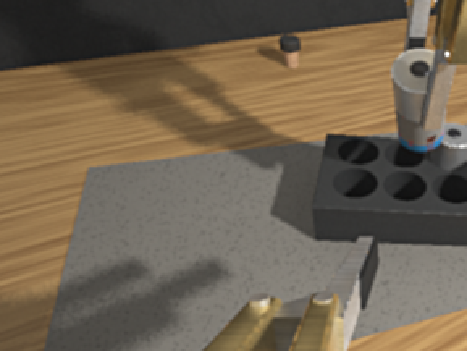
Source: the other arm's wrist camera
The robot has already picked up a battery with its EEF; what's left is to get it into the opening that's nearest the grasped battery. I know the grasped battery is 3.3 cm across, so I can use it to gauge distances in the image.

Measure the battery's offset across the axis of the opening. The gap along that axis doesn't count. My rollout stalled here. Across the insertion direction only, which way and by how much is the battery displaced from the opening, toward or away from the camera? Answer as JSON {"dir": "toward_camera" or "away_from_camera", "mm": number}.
{"dir": "away_from_camera", "mm": 4.3}
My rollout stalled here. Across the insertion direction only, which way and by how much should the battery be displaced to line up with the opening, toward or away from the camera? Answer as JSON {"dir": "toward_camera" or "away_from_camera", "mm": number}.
{"dir": "toward_camera", "mm": 4.3}
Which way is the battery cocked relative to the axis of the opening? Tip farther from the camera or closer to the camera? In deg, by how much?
20 degrees farther
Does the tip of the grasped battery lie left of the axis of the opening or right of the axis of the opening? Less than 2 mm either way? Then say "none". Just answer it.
right
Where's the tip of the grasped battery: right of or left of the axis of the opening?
right
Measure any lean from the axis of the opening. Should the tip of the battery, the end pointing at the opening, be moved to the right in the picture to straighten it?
No
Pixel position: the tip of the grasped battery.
[420, 131]
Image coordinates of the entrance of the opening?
[405, 185]
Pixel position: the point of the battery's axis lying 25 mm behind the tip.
[420, 109]
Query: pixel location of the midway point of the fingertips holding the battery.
[418, 104]
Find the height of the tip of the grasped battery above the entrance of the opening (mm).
48.9
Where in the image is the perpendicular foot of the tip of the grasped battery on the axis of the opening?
[411, 134]
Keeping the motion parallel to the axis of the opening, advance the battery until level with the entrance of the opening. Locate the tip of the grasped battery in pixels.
[413, 182]
